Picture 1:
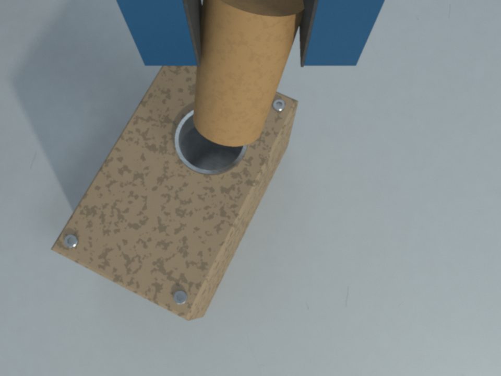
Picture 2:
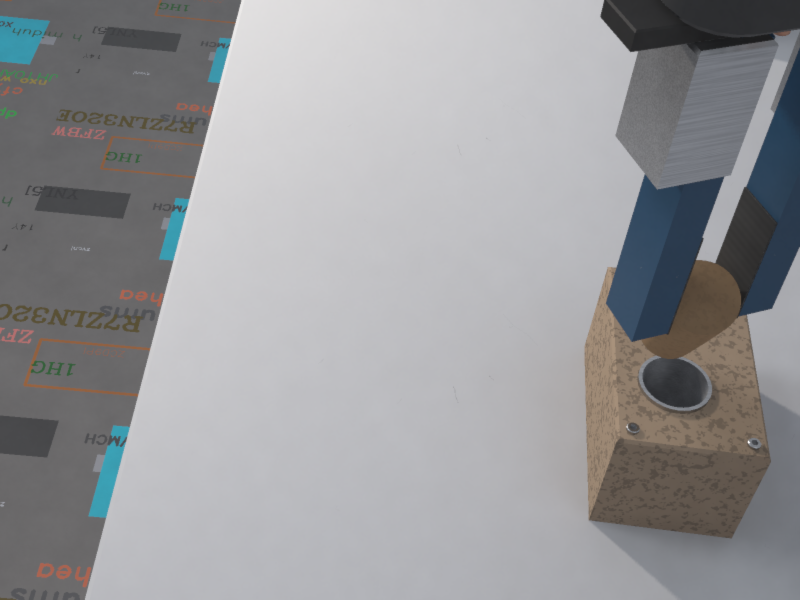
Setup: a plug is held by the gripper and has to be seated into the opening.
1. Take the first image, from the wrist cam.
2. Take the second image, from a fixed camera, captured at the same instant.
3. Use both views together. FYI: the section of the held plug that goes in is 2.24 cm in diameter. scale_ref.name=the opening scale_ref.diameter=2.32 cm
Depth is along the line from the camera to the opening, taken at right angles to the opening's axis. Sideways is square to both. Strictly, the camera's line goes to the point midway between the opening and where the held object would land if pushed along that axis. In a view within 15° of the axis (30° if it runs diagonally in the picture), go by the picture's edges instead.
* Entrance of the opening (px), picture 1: [211, 138]
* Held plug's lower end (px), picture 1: [228, 122]
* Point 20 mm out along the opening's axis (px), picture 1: [205, 114]
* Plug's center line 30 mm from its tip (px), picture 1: [248, 27]
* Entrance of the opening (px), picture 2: [675, 381]
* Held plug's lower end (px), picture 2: [668, 329]
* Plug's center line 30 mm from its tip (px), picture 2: [693, 305]
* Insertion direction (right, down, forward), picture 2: [-0.09, 0.70, 0.71]
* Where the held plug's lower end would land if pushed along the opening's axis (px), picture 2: [651, 376]
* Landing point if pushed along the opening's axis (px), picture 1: [231, 151]
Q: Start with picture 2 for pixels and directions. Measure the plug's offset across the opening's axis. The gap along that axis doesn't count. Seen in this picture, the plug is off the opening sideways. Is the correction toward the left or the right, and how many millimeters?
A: Toward the right, 8.3 mm
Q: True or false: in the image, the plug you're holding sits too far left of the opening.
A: True
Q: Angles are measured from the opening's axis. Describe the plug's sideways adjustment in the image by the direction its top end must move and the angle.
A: Left, 9°
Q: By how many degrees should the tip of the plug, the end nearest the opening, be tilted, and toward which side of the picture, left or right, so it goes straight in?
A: 9° to the right
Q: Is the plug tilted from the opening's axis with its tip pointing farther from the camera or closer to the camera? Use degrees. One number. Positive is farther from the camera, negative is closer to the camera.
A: +27
